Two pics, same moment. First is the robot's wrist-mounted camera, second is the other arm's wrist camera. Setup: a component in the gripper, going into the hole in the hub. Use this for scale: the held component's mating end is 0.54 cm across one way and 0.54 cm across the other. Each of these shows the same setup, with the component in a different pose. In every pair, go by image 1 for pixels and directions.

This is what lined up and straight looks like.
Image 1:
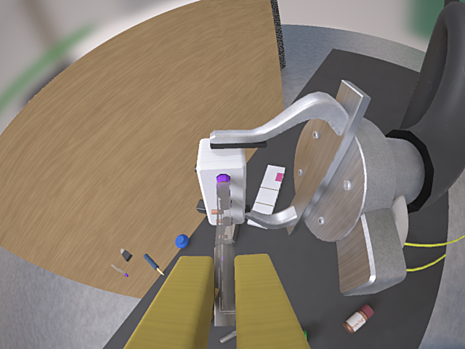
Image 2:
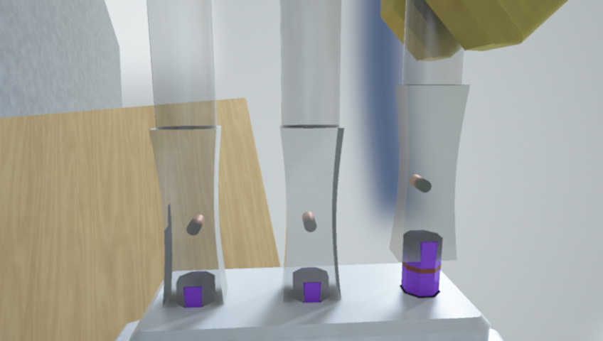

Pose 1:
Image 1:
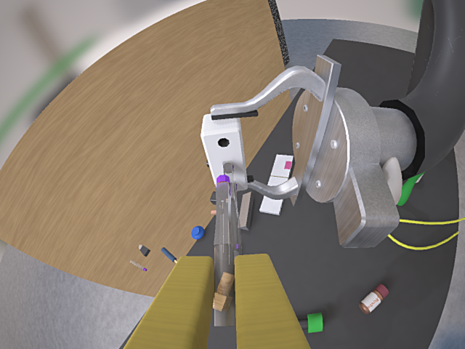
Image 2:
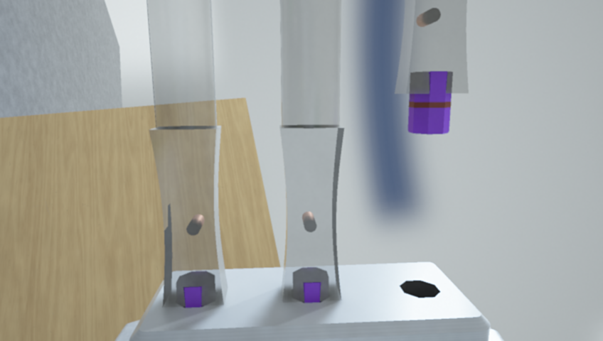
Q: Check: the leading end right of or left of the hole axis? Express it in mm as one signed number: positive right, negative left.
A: 0
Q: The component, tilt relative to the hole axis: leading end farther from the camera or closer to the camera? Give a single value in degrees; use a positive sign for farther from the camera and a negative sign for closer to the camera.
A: 0
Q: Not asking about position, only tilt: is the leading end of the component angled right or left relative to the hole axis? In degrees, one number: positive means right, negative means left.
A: 0
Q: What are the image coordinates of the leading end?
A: [223, 178]
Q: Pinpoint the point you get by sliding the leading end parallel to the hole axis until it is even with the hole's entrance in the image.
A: [223, 142]

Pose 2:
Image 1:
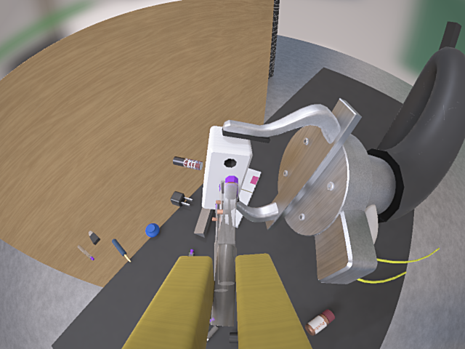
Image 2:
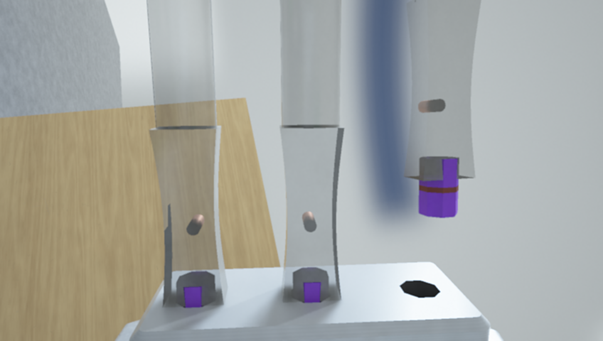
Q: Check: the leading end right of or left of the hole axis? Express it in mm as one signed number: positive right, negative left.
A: 0
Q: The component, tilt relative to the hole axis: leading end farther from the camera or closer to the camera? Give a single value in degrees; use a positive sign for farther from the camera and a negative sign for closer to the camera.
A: 1
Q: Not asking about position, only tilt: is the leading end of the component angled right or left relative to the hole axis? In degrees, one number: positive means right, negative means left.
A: 5
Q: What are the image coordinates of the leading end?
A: [231, 179]
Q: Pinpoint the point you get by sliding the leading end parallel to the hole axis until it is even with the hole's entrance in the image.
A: [231, 159]

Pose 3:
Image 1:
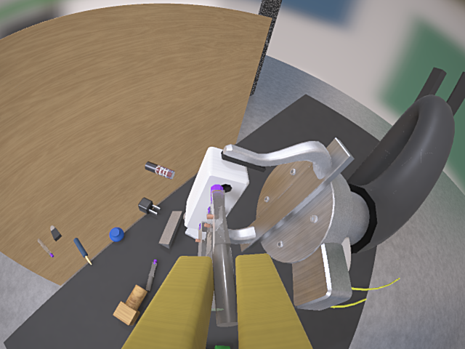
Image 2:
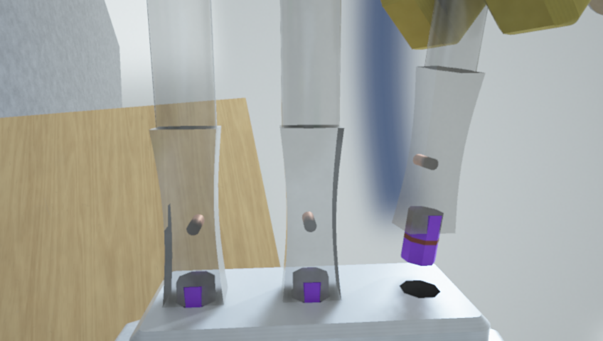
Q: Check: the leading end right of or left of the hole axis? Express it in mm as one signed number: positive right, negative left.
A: -4
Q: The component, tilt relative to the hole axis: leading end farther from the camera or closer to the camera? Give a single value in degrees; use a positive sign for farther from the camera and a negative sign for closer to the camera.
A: 6
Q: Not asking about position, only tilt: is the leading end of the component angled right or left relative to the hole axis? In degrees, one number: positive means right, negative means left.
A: -2
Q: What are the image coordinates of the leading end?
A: [216, 188]
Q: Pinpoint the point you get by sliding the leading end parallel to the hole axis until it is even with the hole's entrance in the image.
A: [216, 184]

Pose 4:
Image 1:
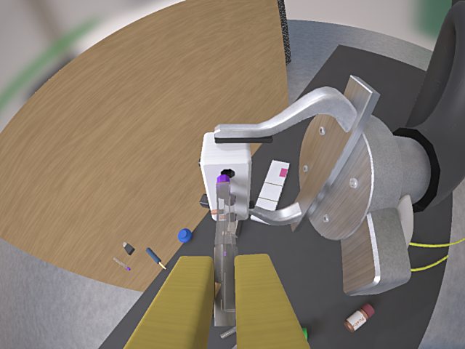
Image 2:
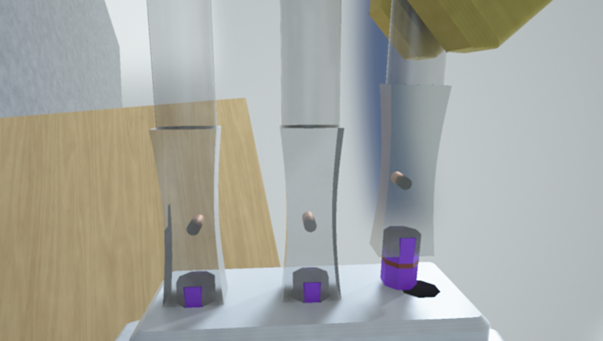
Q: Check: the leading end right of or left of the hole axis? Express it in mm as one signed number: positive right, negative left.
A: -2
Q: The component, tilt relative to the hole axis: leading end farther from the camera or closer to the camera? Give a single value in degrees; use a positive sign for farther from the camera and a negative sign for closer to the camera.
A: 2
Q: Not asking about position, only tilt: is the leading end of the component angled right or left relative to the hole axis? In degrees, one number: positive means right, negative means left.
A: -1
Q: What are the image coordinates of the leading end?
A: [223, 178]
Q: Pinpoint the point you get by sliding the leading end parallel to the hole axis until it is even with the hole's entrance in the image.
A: [223, 178]
